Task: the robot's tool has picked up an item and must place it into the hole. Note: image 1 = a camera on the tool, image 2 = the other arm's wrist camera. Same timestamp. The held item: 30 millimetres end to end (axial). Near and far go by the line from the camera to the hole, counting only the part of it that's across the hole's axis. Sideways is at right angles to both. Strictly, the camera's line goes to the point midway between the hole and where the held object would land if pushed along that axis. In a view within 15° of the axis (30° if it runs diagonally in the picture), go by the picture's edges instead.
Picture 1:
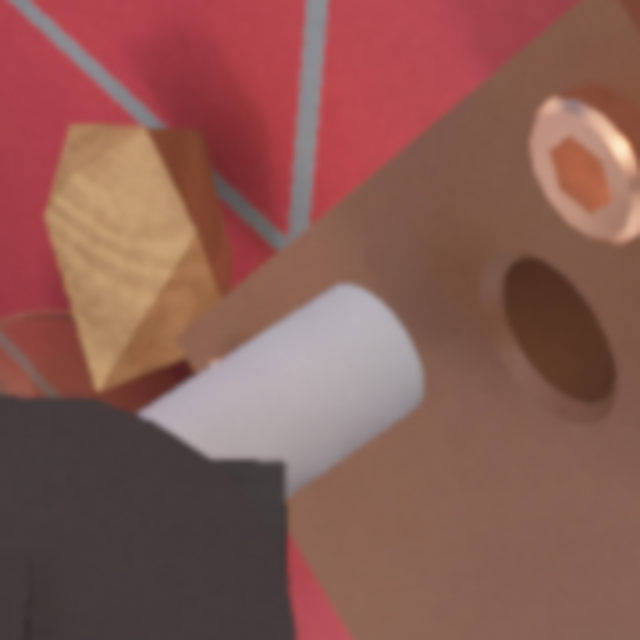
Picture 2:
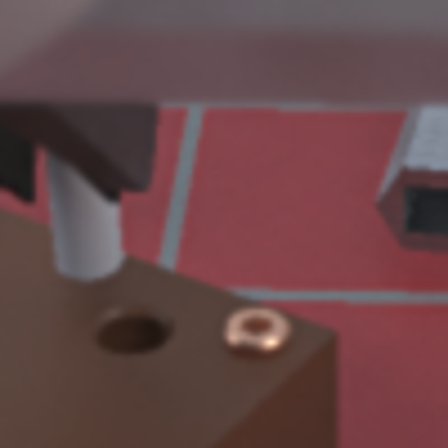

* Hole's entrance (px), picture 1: (546, 337)
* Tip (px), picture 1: (373, 348)
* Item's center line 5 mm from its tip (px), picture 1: (290, 403)
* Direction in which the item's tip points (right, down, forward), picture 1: [0.77, -0.40, 0.50]
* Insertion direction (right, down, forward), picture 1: [0.79, -0.37, 0.48]
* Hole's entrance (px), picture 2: (132, 329)
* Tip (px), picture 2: (89, 259)
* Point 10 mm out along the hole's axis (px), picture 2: (125, 241)
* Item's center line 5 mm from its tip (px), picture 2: (84, 217)
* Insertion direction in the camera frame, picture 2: [-0.03, 0.82, 0.58]
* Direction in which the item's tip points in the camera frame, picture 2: [-0.02, 0.79, 0.62]
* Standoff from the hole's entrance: 3.3 mm
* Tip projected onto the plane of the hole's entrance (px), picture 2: (91, 287)
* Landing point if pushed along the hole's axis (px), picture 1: (427, 315)
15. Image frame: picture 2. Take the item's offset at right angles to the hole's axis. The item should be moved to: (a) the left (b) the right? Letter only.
b
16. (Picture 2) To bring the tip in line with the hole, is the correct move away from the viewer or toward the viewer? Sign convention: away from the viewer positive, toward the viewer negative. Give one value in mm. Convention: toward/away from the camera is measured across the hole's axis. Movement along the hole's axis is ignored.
-7.6
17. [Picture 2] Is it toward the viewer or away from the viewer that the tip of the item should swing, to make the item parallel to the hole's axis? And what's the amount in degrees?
Toward, 2 degrees
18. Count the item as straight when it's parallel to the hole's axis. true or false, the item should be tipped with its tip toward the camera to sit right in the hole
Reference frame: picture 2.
true
